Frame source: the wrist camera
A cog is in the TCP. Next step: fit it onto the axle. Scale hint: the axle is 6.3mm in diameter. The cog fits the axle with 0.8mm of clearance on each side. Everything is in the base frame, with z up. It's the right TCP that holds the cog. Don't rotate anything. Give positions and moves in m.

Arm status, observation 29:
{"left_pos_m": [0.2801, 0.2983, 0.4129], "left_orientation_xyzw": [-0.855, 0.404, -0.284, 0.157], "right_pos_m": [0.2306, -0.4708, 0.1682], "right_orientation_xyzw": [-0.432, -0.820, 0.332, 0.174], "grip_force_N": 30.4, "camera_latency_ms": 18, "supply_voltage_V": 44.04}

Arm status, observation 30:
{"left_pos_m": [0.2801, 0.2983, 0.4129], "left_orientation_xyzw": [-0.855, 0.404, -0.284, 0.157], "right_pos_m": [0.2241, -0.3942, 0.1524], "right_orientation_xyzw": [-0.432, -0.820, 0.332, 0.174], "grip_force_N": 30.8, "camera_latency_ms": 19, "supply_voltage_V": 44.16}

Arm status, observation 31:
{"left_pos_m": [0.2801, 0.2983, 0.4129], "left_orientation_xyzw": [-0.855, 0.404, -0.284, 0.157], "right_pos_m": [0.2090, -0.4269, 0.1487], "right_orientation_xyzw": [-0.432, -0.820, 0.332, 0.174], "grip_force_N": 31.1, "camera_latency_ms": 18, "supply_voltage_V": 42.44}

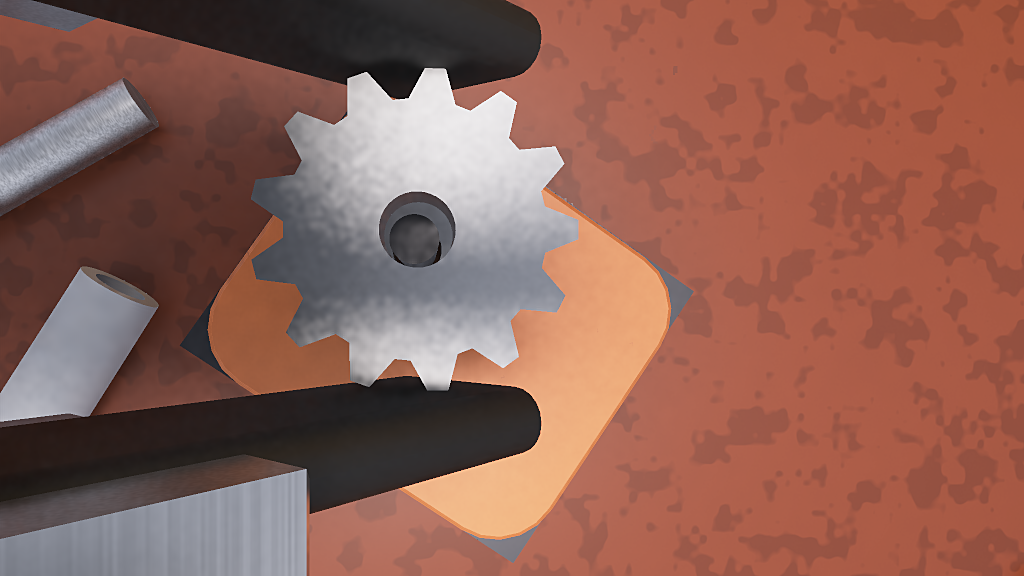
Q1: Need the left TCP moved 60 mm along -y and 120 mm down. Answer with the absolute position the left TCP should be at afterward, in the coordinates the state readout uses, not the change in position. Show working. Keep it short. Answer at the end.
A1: Now at [0.2801, 0.2983, 0.4129]
Move by [0.0000, -0.0600, -0.1200]
x: 0.2801 + 0.0000 = 0.2801
y: 0.2983 - 0.0600 = 0.2383
z: 0.4129 - 0.1200 = 0.2929
Final answer: [0.2801, 0.2383, 0.2929]
